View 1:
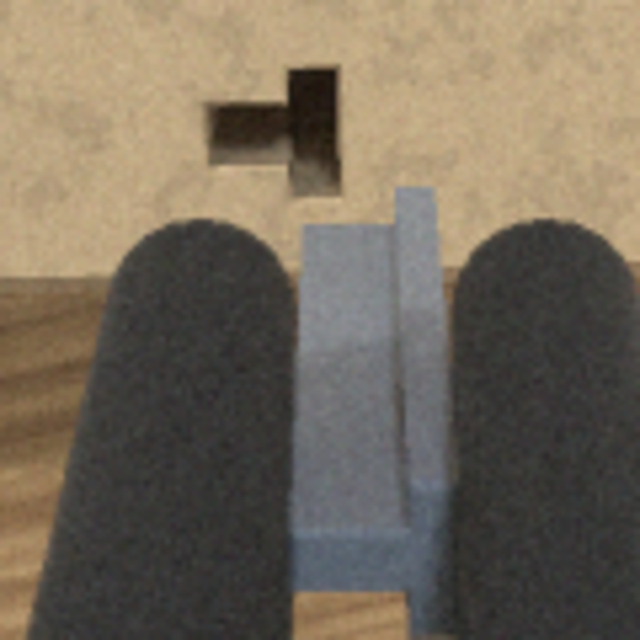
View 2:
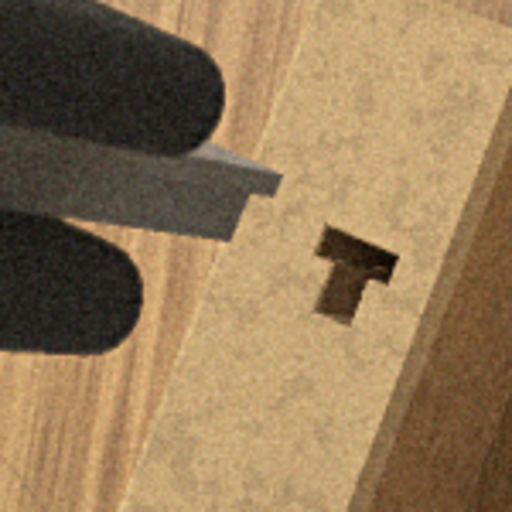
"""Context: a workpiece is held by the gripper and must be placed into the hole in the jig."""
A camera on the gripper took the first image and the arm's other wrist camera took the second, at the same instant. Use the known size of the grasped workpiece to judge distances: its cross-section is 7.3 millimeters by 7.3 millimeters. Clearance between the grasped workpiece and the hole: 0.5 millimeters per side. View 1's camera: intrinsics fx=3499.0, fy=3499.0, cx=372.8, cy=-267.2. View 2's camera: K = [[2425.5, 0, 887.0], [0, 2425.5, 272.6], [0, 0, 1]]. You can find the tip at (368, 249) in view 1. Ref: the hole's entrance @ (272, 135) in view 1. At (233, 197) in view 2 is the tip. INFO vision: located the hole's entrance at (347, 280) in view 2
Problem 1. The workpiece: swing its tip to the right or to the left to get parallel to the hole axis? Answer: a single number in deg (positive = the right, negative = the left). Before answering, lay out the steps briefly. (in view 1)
Tip at (368, 249)
30 mm back along its center line: (372, 457)
If it were straight, that would be at (367, 431)
The difference has a component of 5.5 px to the right
At about 21.39 px/mm, that's 5.5 / 21.39 = 0.3 mm
Its tail end leans asin(0.3 / 30) = 1° that way, so its tip points to the left
So: 1
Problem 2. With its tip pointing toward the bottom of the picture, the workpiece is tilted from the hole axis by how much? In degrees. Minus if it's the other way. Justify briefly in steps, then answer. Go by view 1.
Tip at (368, 249)
30 mm back along its center line: (372, 457)
If it were straight, that would be at (367, 431)
The difference has a component of 26.2 px toward the bottom of the picture
At about 20.59 px/mm, that's 26.2 / 20.59 = 1.3 mm
Its tail end leans asin(1.3 / 30) = 2° that way, so its tip points toward the top of the picture
So: -2
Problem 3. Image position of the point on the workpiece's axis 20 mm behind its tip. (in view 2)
(112, 175)
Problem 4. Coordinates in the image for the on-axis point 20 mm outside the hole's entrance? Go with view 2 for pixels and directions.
(241, 266)
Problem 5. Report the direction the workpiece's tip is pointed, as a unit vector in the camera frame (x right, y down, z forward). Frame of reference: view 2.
[0.22, 0.06, 0.97]
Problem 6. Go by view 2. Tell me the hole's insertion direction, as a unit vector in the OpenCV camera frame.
[0.26, 0.07, 0.96]
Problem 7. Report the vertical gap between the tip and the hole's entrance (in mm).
25.6
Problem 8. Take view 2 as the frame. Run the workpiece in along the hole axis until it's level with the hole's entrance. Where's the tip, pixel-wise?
(369, 222)
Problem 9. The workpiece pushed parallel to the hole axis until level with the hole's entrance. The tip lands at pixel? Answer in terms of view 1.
(368, 133)
